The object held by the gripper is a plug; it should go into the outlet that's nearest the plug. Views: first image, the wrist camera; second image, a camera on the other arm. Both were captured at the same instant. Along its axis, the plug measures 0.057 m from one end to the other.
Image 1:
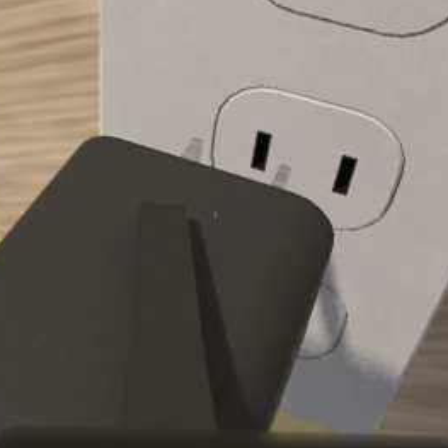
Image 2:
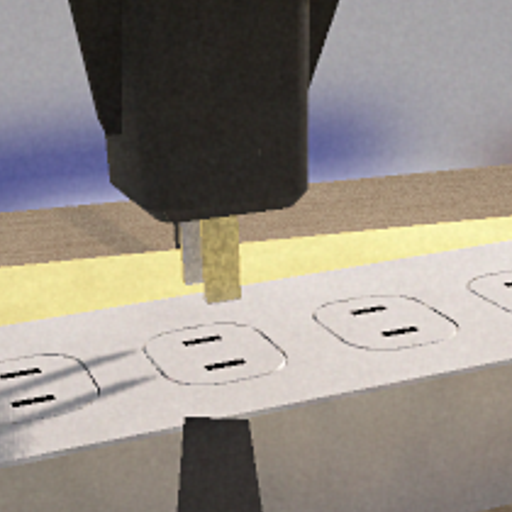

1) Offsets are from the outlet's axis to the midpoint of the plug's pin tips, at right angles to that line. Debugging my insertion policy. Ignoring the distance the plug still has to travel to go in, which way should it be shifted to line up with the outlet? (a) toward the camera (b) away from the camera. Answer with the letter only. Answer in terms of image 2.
a
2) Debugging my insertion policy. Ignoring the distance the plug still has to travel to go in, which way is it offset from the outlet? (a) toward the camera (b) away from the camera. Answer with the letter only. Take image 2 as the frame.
b
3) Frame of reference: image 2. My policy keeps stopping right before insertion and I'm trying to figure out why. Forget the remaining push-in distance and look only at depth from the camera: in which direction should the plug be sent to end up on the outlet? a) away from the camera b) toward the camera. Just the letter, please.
b
